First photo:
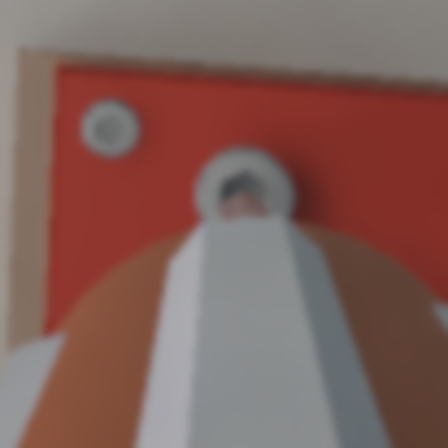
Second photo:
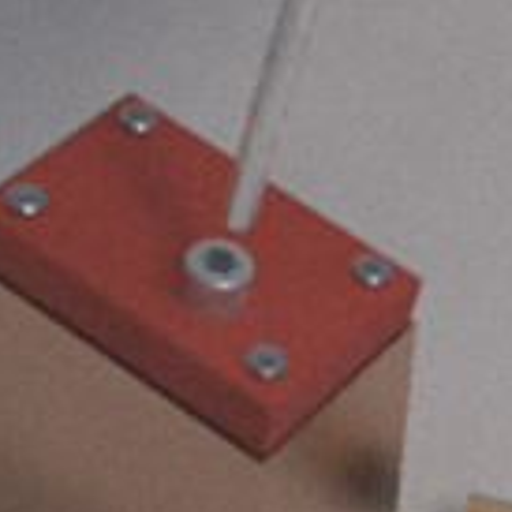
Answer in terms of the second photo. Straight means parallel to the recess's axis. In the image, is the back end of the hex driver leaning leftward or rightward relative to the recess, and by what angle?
Rightward, 2°
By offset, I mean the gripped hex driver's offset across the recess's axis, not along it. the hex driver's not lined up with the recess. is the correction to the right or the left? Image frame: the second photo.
to the left
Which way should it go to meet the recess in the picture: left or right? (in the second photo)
Left
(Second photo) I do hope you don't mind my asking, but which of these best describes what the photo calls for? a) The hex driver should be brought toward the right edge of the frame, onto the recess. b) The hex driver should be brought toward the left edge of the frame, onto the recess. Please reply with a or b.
b
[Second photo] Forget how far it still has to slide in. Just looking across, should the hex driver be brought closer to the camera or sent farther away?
closer
